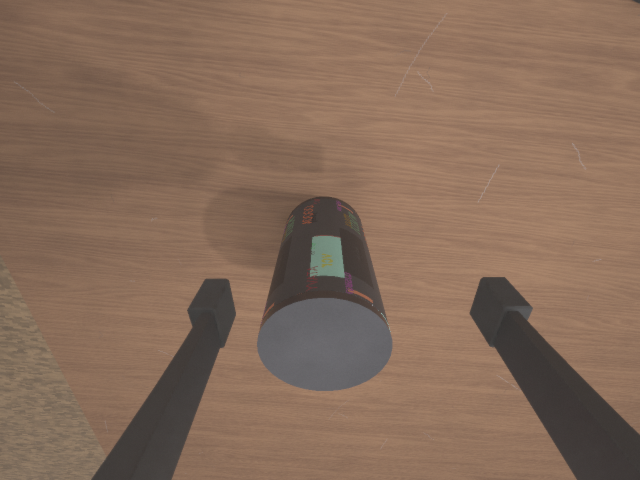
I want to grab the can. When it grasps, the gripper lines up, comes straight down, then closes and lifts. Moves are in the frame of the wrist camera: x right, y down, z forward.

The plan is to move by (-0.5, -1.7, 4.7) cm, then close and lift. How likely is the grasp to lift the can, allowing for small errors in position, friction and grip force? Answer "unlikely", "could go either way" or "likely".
unlikely

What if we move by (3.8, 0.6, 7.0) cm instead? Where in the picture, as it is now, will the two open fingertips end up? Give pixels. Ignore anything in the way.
(332, 284) and (475, 283)

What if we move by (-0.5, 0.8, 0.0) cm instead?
(220, 320) and (461, 319)
